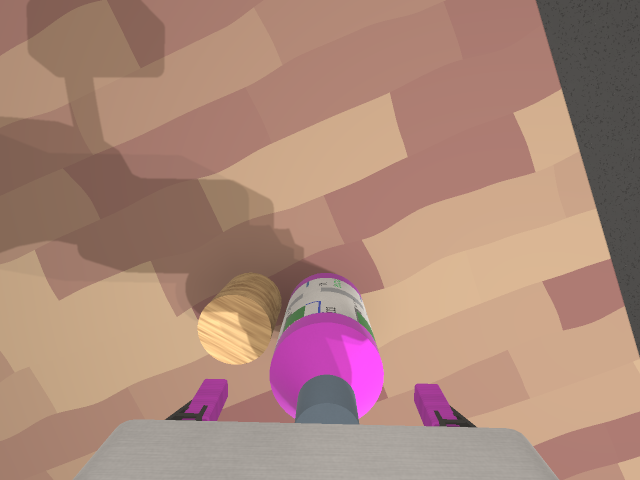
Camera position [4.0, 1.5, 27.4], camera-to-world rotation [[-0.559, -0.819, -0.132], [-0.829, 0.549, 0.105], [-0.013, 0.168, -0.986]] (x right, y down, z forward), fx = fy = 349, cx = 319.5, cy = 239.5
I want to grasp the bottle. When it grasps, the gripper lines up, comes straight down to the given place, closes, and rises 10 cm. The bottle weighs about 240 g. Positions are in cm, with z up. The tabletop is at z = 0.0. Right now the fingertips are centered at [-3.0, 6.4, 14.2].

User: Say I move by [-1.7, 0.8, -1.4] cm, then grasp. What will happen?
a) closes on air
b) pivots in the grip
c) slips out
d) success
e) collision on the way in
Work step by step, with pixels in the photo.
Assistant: Open fingertips: [243, 407] and [410, 411]
Their height above the table: 12.8 cm
Way in: clear.
The fingers overlap it by 1.6 cm from their tips.
Width at the pads: 2.7 cm
Once gripped, the pads press on it head-on.
Weight: about 240 g
Center of mass: [326, 341], 0.0 cm horizontally from the middle of where it's gripped
The pads can hold that.
Answer: d
